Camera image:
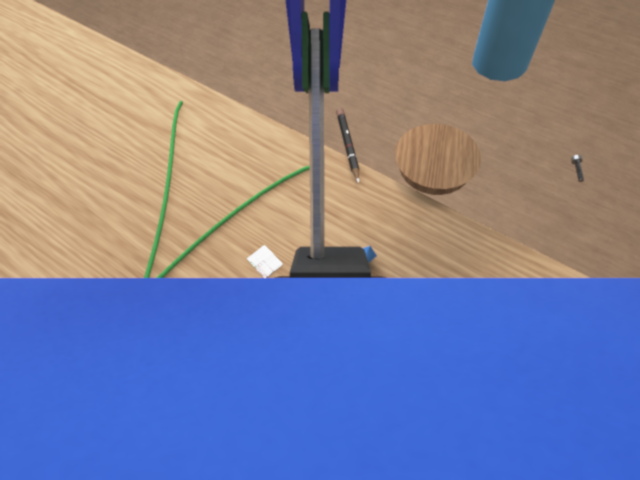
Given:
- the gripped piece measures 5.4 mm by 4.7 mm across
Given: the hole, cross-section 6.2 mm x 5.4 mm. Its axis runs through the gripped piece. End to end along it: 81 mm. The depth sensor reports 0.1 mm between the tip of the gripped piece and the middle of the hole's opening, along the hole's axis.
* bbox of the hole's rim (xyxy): [306, 254, 321, 258]
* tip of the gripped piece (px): (317, 257)
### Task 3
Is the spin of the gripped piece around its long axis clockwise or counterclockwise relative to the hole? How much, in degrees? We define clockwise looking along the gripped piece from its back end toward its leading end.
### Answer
Unclear from this view: somewhere between 17° clockwise and 16° counterclockwise. A closer look or another angle would help.
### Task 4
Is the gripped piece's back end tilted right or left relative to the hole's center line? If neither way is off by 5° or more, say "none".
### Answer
none
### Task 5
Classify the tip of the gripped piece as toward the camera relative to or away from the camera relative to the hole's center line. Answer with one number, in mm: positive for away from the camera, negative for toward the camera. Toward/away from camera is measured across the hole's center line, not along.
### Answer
-2
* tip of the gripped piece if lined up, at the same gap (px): (314, 256)
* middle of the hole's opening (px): (314, 256)
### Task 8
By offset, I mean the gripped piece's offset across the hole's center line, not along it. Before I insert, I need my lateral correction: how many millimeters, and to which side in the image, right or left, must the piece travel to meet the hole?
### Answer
1 mm, left
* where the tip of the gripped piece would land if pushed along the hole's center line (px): (317, 258)
